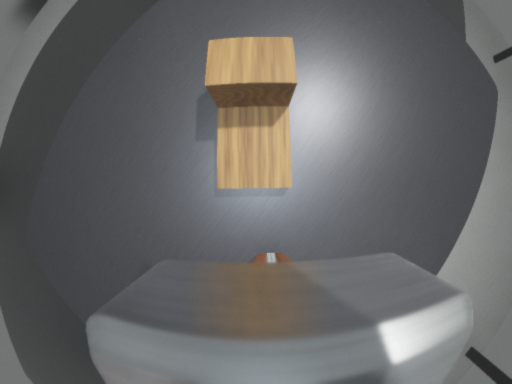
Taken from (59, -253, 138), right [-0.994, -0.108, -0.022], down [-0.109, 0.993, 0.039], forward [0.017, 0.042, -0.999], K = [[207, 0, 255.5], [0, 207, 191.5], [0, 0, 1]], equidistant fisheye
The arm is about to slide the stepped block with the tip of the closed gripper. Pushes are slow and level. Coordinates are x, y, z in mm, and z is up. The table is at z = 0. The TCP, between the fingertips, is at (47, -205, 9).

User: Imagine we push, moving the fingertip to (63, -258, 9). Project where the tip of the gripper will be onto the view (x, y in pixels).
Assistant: (254, 175)

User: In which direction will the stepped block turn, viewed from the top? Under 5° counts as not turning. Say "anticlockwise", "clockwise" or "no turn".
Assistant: no turn

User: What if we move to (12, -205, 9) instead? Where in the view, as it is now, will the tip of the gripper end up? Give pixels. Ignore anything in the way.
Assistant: (321, 262)

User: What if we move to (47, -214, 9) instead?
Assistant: (272, 246)

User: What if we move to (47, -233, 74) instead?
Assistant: (290, 250)

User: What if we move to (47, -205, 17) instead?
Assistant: (271, 263)
